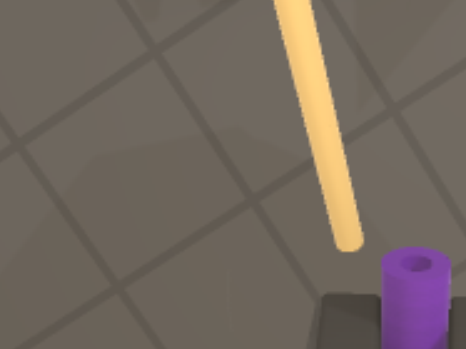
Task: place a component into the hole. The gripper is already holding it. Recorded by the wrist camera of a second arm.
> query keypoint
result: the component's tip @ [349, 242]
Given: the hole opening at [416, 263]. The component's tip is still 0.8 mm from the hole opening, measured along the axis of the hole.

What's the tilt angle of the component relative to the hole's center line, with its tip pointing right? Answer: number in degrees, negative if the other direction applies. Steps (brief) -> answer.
Tip at [349, 242]
30 mm back along its center line: [308, 69]
If it were straight, that would be at [346, 33]
The difference has a component of 35.0 px left
At about 8.01 px/mm, that's 35.0 / 8.01 = 4.4 mm
Its back end leans asin(4.4 / 30) = 8° that way, so its tip points right
Answer: +8

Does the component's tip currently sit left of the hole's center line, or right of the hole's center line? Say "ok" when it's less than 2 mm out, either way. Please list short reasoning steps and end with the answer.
Tip at [349, 242], hole at [416, 263]
Gap along the axis ≈ 0.8 mm
Pushed straight in, it lands at [349, 247]
Its miss has a component of 66.2 px left
Scale that way ≈ 6.9 px/mm
Offset = 66.2 / 6.9 = 9.6 mm
Answer: left

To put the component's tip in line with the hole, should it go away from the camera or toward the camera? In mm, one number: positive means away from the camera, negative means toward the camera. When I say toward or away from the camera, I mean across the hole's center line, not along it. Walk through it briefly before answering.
Tip at [349, 242], hole at [416, 263]
Gap along the axis ≈ 0.8 mm
Pushed straight in, it lands at [349, 247]
Its miss has a component of 15.4 px away from the camera
Scale that way ≈ 3.28 px/mm
Offset = 15.4 / 3.28 = 4.7 mm
Answer: -4.7

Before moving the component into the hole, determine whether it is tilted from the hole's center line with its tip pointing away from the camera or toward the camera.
away
